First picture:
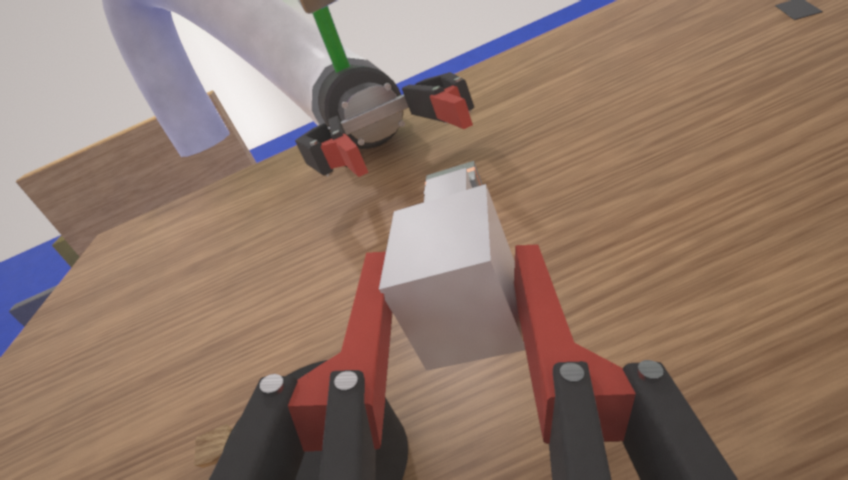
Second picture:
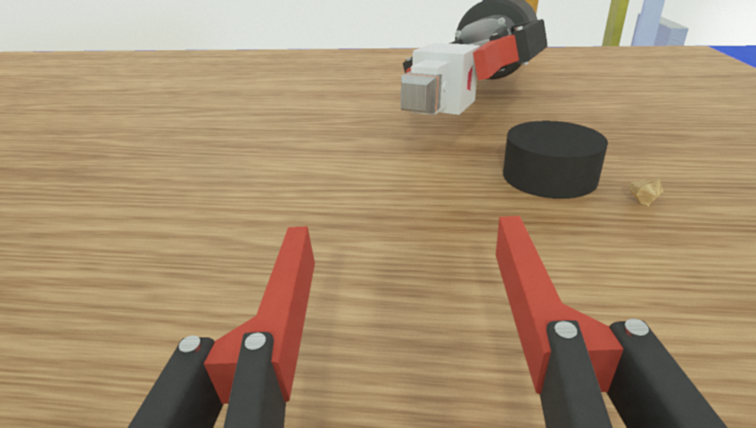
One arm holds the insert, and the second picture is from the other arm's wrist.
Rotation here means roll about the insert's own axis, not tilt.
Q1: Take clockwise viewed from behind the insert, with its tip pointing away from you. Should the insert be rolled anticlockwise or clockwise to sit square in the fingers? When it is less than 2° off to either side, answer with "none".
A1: clockwise
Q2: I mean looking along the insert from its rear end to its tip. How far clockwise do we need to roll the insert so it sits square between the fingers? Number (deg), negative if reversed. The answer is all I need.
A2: 17
